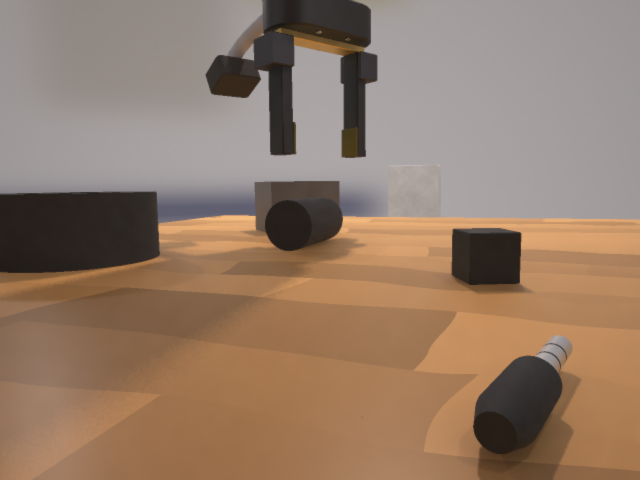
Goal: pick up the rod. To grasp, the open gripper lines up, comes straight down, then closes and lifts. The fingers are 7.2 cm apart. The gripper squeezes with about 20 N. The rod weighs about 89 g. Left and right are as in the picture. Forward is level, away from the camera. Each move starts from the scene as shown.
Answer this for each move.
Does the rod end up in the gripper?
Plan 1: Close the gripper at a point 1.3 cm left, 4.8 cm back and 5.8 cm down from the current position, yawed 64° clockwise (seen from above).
Yes.
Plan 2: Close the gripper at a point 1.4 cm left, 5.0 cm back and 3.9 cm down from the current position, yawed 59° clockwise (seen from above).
No.
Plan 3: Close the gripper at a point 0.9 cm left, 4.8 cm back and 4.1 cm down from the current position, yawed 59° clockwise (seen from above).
No.
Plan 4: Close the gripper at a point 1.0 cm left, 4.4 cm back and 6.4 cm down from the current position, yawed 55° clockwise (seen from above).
Yes.
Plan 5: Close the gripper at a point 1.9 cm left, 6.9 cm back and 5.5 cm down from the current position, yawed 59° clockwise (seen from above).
Yes.
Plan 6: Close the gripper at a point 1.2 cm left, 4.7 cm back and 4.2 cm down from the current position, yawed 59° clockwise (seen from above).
No.
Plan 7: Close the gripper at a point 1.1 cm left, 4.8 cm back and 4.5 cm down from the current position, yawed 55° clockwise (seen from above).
No.
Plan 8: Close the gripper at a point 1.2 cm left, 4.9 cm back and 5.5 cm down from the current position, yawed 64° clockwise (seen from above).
Yes.
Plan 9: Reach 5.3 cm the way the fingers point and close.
No.
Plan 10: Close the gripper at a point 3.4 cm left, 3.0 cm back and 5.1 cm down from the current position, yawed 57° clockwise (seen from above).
No.
